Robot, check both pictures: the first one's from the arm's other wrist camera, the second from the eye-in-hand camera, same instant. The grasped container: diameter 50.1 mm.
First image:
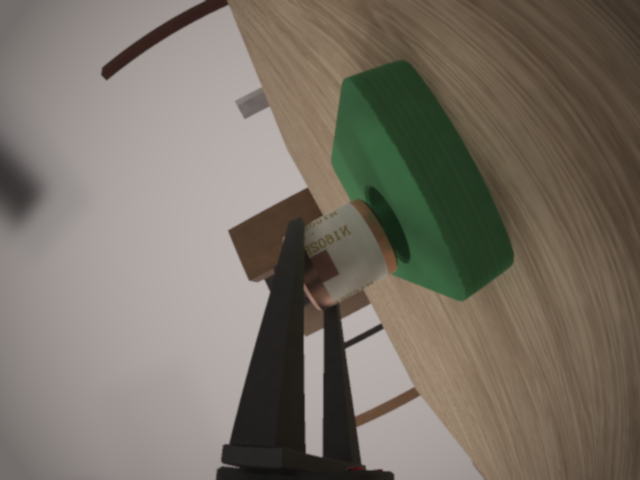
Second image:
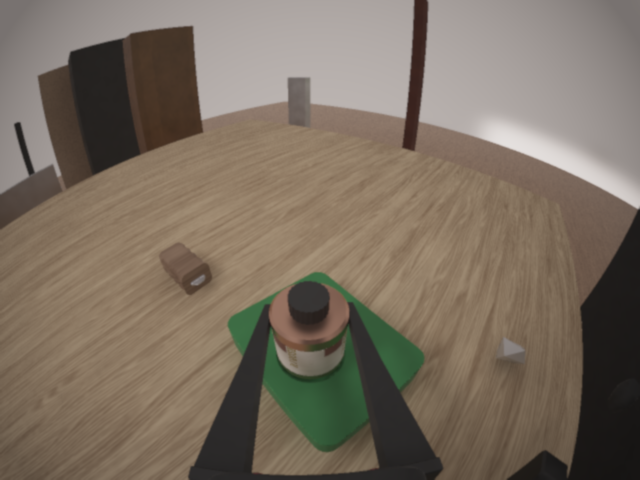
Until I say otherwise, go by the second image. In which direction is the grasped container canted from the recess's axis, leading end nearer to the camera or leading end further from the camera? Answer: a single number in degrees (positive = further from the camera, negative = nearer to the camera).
+0.4

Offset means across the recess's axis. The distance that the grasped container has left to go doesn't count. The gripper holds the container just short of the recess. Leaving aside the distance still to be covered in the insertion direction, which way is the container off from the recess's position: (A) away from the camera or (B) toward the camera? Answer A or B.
B

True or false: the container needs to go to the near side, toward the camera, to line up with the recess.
False
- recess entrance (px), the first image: (386, 224)
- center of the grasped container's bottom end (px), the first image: (377, 233)
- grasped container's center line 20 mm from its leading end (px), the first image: (349, 249)
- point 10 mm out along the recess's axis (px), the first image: (372, 232)
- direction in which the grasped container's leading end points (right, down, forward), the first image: [0.88, -0.47, 0.02]
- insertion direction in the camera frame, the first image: [0.89, -0.46, 0.01]
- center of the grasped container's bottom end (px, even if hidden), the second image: (310, 351)
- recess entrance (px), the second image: (310, 352)
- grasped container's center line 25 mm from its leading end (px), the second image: (309, 333)
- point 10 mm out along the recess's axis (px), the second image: (310, 345)
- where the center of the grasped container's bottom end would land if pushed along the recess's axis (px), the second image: (310, 356)
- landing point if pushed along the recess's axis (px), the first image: (389, 227)

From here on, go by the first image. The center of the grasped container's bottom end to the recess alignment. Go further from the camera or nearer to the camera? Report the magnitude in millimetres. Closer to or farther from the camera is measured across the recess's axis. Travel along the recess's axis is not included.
2.9 mm further

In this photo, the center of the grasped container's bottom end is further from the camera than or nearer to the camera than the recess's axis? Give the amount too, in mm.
2.9 mm nearer
